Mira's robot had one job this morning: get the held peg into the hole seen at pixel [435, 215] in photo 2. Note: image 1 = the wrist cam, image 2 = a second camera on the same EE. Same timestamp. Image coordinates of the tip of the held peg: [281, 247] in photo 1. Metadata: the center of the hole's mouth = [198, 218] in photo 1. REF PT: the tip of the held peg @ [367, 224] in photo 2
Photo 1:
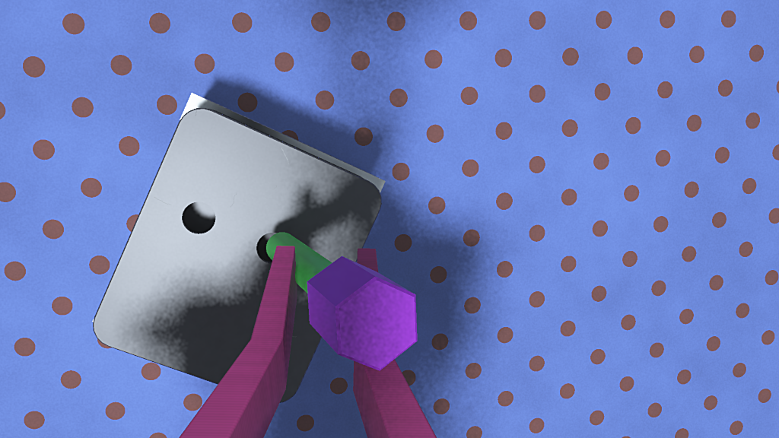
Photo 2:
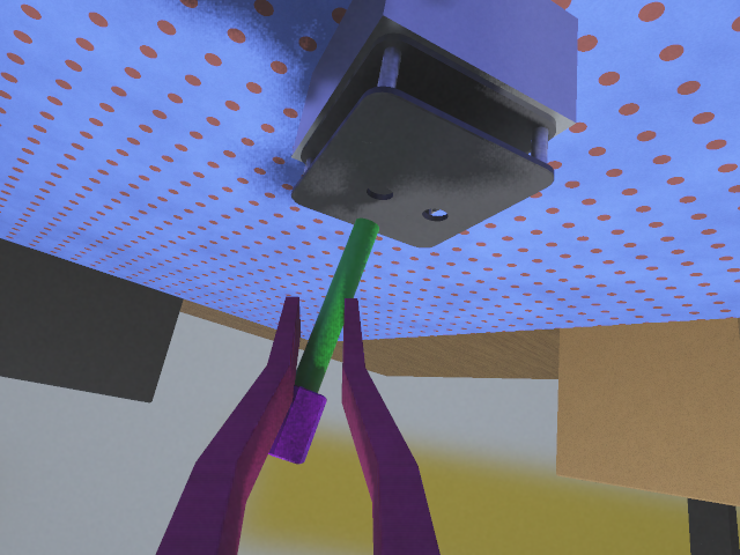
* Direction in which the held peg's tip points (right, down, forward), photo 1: [-0.36, -0.13, 0.92]
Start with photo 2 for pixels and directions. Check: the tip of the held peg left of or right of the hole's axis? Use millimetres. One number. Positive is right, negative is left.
-24
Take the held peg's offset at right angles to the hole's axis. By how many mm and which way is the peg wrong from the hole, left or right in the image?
24 mm left
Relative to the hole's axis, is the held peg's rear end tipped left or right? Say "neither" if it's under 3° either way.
Left
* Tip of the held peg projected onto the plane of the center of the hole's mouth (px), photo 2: [372, 195]
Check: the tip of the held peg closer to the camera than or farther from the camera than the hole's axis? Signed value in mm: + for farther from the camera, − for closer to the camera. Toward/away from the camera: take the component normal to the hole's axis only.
-8
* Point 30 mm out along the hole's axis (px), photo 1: [188, 235]
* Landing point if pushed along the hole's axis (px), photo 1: [280, 240]
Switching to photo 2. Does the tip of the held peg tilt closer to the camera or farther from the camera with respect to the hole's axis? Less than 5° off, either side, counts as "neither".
neither
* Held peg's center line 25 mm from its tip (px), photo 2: [343, 288]
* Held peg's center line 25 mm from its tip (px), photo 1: [302, 263]
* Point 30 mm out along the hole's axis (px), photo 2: [425, 289]
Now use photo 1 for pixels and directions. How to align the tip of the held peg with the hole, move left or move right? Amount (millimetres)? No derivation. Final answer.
24 mm left
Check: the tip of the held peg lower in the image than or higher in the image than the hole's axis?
Lower
